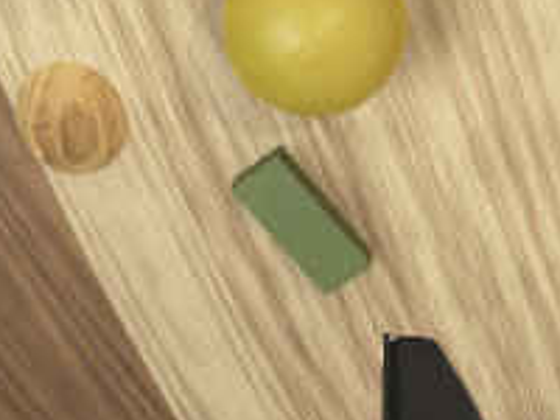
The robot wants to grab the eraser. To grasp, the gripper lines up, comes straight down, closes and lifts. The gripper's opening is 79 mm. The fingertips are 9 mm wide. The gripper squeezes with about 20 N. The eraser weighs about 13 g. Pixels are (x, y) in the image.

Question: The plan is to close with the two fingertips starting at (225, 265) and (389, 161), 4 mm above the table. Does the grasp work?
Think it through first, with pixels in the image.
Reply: Way in: clear.
The fingers overlap it by 8 mm from their tips.
Width at the pads: 22 mm
Once gripped, the pads press on it head-on.
Weight: about 13 g
Center of mass: (303, 221), 1 mm horizontally from the middle of where it's gripped
The pads can hold that.
Answer: Yes.
